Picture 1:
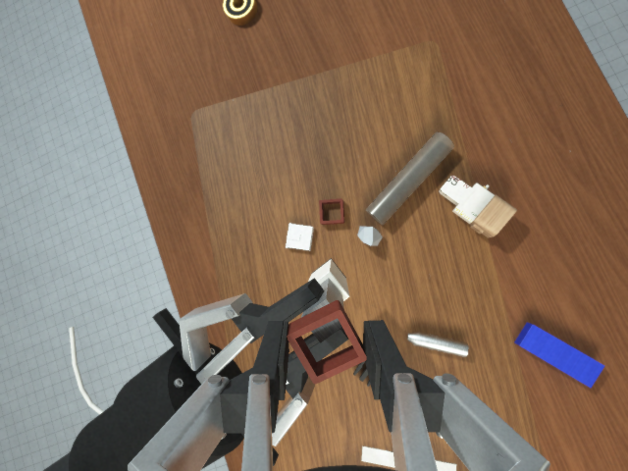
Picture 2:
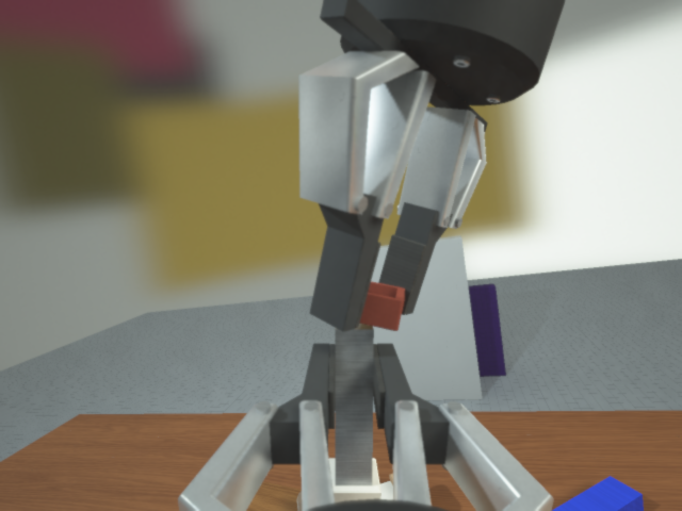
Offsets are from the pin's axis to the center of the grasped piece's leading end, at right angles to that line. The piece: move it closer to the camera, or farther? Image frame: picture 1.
Closer
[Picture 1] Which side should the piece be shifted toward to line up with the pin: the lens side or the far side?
the lens side
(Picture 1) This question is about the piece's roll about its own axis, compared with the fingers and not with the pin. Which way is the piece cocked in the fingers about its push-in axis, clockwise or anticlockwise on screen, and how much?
anticlockwise, 27°
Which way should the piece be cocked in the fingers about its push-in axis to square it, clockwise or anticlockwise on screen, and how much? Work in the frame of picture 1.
clockwise, 27°
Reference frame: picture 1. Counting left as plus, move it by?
2.0 mm
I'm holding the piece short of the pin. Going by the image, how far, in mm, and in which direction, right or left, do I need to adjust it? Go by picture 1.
2.0 mm, left
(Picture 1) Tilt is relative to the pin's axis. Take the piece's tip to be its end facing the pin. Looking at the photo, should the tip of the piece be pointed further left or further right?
It should be pointed further right.
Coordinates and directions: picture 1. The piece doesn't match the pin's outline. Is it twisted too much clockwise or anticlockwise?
clockwise
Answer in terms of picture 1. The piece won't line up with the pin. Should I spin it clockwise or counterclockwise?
Spin it 11° counterclockwise.
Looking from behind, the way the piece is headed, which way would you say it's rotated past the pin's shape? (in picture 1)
Clockwise.
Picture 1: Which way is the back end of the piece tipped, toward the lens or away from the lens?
Away from the lens
